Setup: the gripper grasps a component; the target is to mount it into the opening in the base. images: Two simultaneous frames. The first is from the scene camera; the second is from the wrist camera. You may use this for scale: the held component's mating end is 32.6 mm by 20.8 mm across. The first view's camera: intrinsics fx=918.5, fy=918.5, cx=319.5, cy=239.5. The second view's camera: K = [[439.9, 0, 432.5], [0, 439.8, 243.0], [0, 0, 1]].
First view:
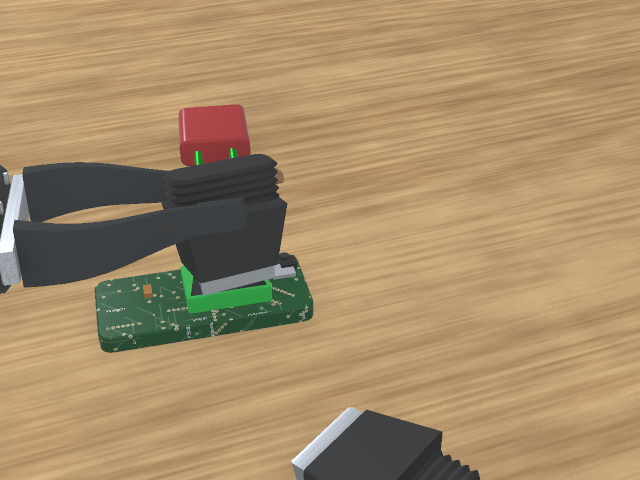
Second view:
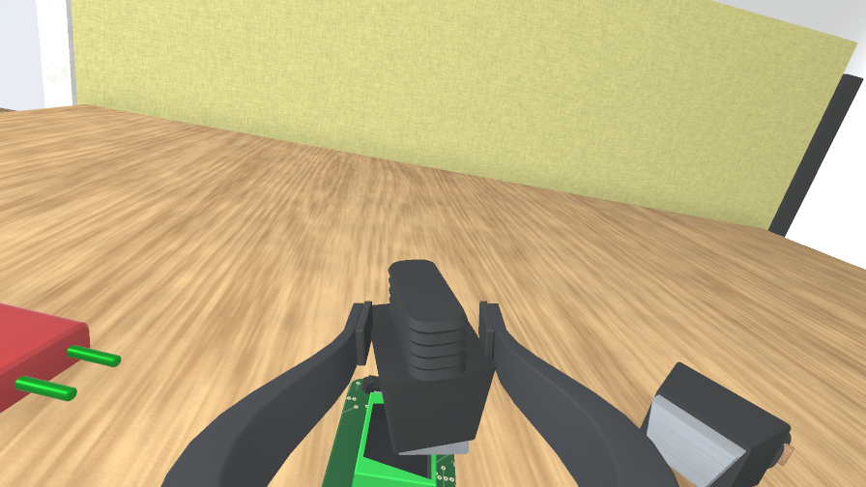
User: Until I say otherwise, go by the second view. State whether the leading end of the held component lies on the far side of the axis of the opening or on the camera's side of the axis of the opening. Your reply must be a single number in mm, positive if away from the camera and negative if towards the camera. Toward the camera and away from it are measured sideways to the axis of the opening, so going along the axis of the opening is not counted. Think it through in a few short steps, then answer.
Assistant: The second view: leading end at (423, 424), opening at (400, 433)
The first view: leading end at (230, 277), opening at (225, 275)
Let g be the gap along the axis, d the offset away from the second view's camera, and s the offset to the right in the second view
s ≈ 6.9 mm
In the second view it looks 4.3 mm out along the axis: 0.74 g + 0.68 d - 0.02 s = 4.3
In the first view it looks 2.2 mm across the axis (right is positive): 1.0 d - 0.02 s = 2.2
Solving: g = 3.8 mm, d = 2.3 mm
Final answer: 2.3

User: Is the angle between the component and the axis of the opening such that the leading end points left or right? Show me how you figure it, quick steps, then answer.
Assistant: Leading end at (423, 424)
50 mm back along its center line: (423, 286)
If it were straight, that would be at (456, 289)
The difference has a component of 33.6 px left
At about 3.4 px/mm, that's 33.6 / 3.4 = 9.9 mm
Its tail end leans asin(9.9 / 50) = 11° that way, so its leading end points right
Final answer: Right

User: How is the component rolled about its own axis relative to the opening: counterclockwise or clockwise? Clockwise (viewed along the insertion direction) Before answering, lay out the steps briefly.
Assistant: Across its leading end, its midline runs from (394, 428) to (452, 419)
Matched to the opening, that would run from (393, 424) to (453, 424)
So it's rolled about 13° counterclockwise
Final answer: Counterclockwise
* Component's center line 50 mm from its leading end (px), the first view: (220, 166)
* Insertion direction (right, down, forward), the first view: [0.00, 0.82, 0.57]
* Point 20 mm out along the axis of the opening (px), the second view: (411, 383)
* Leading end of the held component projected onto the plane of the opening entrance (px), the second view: (421, 433)
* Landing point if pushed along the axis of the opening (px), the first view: (231, 285)
